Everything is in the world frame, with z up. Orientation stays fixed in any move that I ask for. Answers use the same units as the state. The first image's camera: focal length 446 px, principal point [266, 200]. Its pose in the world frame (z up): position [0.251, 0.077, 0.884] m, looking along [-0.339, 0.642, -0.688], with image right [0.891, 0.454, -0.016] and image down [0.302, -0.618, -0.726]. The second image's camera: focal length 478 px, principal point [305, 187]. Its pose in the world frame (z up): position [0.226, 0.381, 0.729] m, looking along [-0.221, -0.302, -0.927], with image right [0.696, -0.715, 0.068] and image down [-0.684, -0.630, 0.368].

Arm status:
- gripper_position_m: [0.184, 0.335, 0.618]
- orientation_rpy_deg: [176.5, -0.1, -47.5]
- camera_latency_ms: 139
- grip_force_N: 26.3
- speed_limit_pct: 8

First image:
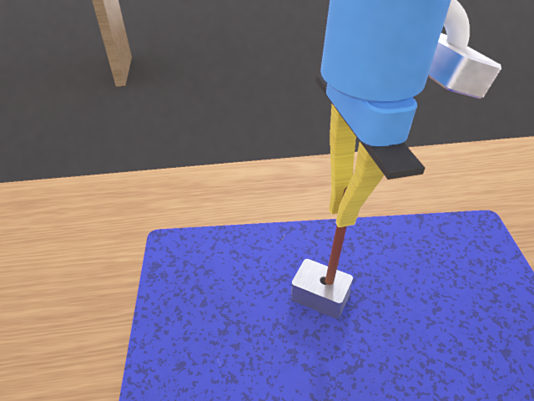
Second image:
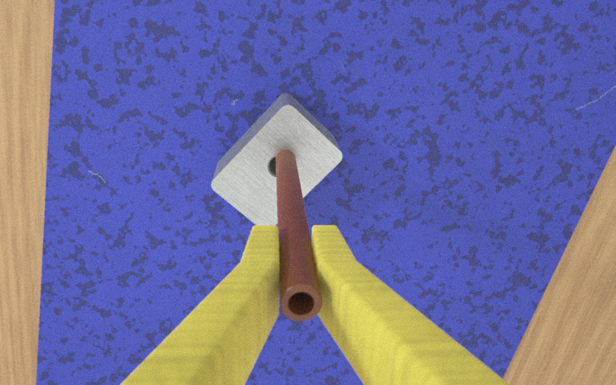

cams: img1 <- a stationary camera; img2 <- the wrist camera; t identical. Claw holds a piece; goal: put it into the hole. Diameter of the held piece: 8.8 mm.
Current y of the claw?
0.335

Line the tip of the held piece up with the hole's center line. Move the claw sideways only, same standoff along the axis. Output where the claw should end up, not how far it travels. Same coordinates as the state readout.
[0.179, 0.335, 0.618]

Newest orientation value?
[176.5, -0.1, -47.5]
